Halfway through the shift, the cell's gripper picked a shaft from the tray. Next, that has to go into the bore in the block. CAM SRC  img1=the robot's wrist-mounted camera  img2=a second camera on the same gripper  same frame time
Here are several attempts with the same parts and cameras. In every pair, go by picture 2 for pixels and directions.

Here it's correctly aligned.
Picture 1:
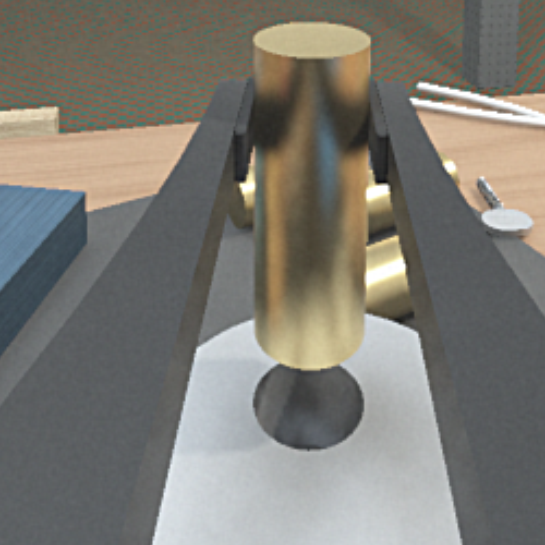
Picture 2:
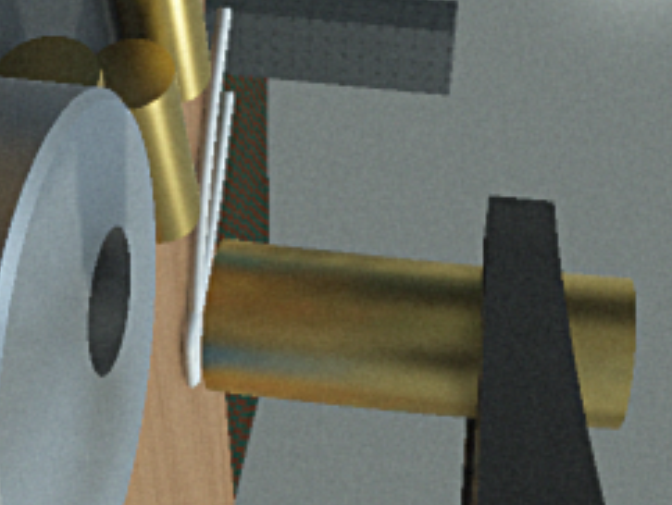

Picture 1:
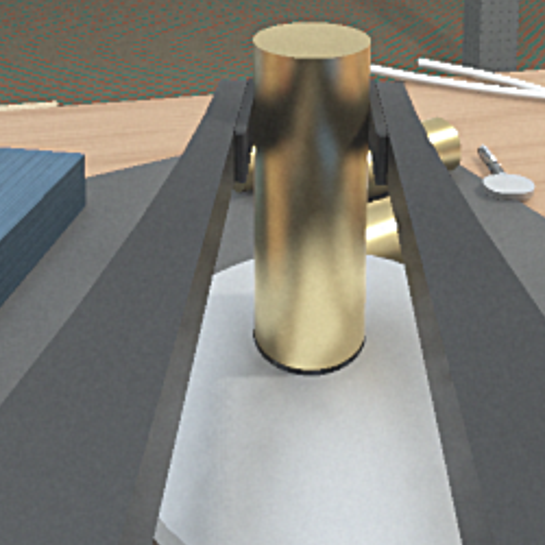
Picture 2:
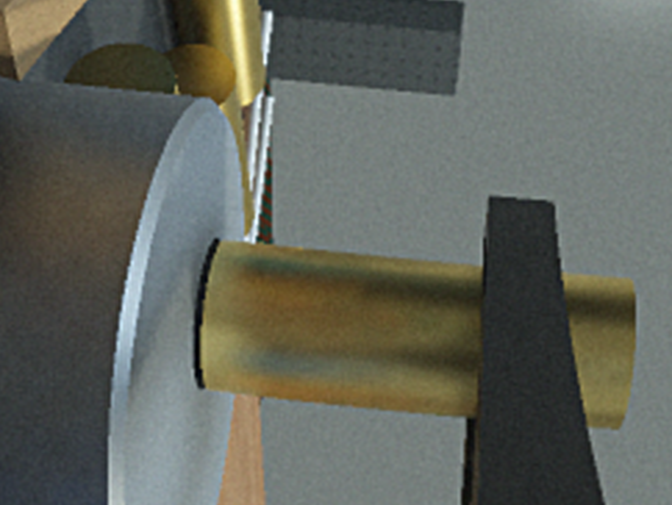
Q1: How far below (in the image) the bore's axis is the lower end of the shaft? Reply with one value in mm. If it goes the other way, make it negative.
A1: 0.0
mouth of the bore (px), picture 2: [210, 314]

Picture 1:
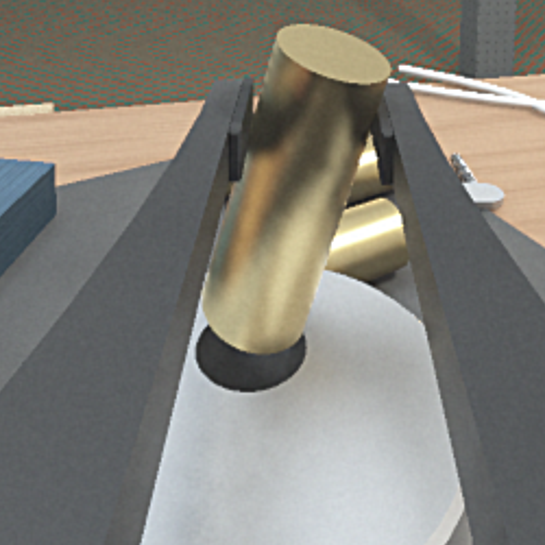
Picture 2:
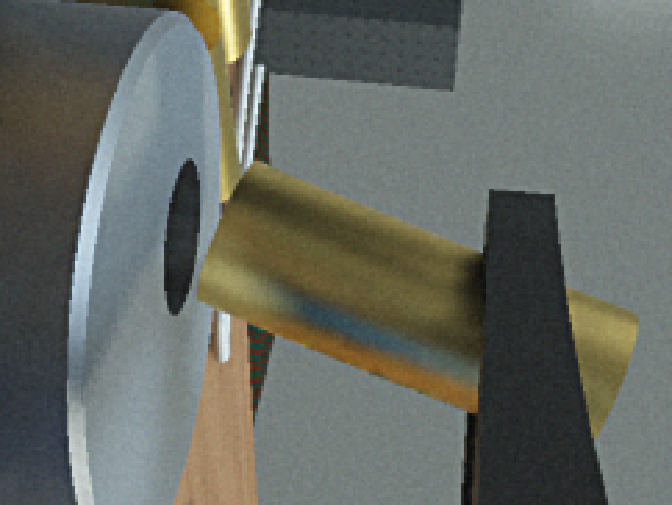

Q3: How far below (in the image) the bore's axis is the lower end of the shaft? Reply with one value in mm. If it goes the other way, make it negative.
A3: -1.6
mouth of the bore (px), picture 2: [182, 237]

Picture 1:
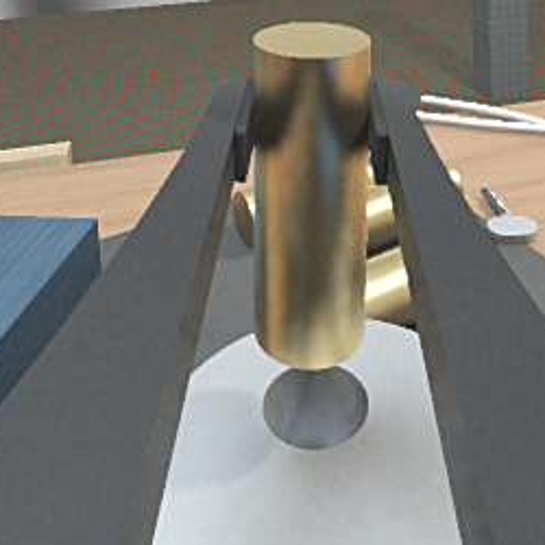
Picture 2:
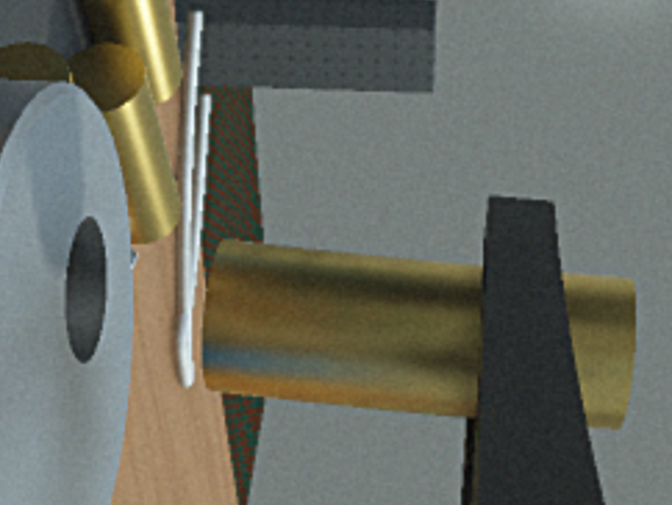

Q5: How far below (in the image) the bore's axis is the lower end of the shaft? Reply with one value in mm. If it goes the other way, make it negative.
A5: 2.5
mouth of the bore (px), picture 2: [87, 290]

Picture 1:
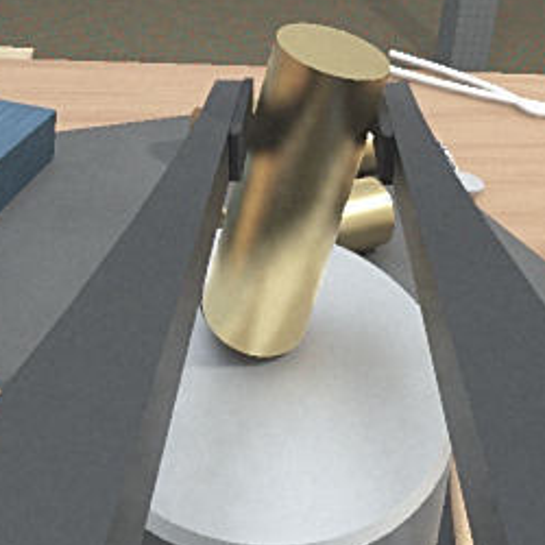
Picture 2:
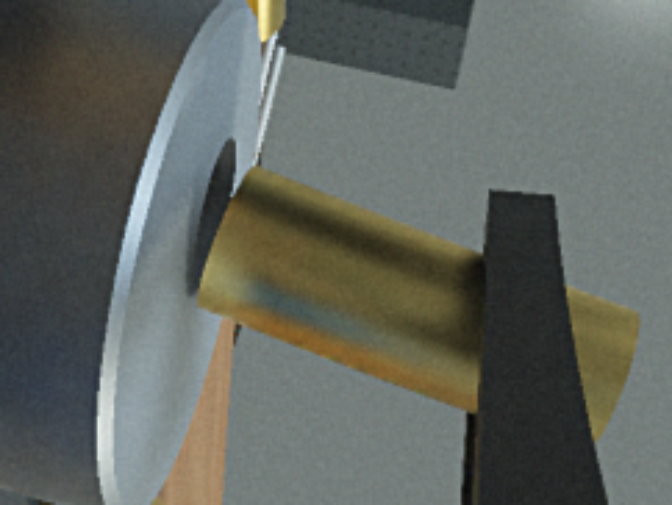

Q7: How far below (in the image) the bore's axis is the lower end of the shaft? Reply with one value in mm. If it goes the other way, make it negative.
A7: 3.1
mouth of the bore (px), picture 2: [216, 210]
